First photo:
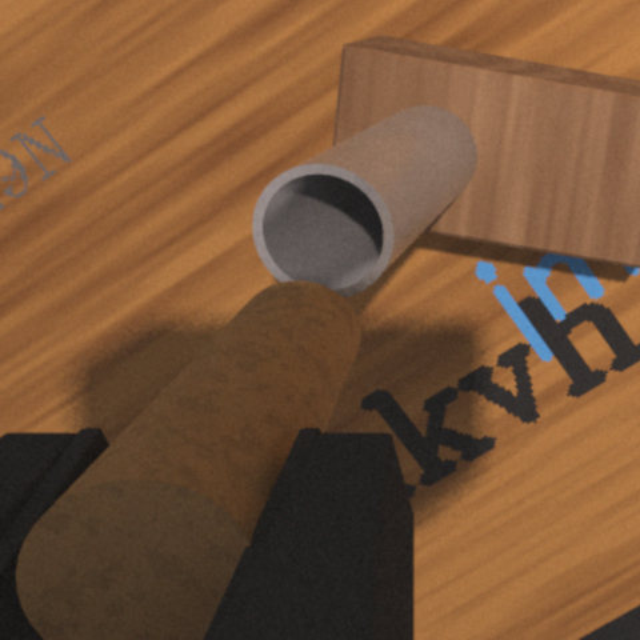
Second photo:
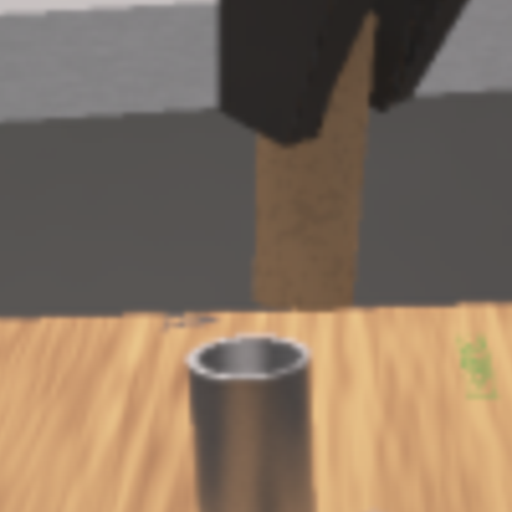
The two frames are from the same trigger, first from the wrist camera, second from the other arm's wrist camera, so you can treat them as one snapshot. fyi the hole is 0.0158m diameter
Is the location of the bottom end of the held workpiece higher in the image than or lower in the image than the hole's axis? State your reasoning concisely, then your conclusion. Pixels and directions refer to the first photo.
Tip at x=298, y=336, hole at x=323, y=232
Gap along the axis ≈ 10.0 mm
Pushed straight in, it lands at x=332, y=303
Its miss has a component of 71.0 px toward the bottom of the picture
Scale that way ≈ 7.25 px/mm
Offset = 71.0 / 7.25 = 9.8 mm
Final answer: Lower
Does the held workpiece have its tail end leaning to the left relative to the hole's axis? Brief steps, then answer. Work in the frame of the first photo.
Tip at x=298, y=336
30 mm back along its center line: x=200, y=485
If it were straight, that would be at x=144, y=486
The difference has a component of 53.3 px to the right
At about 11.56 px/mm, that's 53.3 / 11.56 = 4.6 mm
Its tail end leans asin(4.6 / 30) = 9° that way, so its tip points to the left
Final answer: No
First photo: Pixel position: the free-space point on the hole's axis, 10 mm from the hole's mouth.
x=288, y=258
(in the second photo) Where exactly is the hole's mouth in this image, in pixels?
x=248, y=356
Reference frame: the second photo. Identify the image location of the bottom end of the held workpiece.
x=303, y=301
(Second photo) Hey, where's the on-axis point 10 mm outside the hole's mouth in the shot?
x=245, y=292
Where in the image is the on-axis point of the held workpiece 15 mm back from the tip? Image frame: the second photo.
x=308, y=198
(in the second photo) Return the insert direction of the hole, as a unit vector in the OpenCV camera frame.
[0.05, 0.95, 0.30]
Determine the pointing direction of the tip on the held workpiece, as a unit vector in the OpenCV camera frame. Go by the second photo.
[-0.05, 0.98, 0.18]
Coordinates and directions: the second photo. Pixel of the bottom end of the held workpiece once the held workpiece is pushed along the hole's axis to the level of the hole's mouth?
x=305, y=366
